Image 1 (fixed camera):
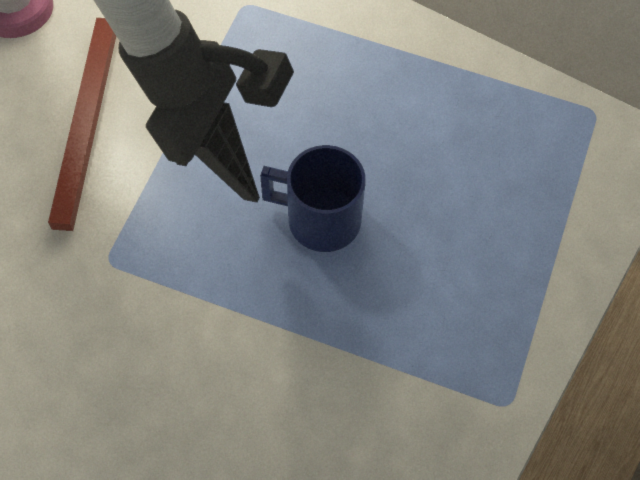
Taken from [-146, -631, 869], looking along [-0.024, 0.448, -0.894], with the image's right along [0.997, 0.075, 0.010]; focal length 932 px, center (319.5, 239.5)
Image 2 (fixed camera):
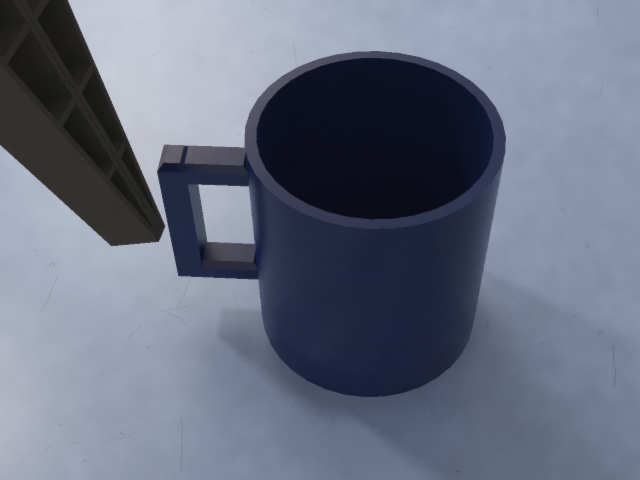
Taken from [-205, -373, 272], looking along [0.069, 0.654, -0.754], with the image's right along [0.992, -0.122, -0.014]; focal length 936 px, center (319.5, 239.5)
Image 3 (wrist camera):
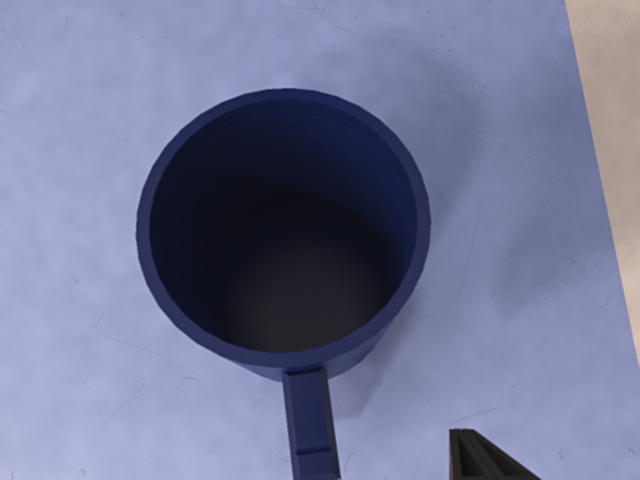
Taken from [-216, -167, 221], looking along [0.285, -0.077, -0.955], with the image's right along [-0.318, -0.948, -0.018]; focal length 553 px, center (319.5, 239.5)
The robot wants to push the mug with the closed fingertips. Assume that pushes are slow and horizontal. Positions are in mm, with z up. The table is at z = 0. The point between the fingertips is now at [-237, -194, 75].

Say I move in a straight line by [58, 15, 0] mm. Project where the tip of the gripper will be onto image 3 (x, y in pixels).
[326, 264]

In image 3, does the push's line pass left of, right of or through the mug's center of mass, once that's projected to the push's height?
Right of it

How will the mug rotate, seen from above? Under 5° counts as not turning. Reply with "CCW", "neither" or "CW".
CCW
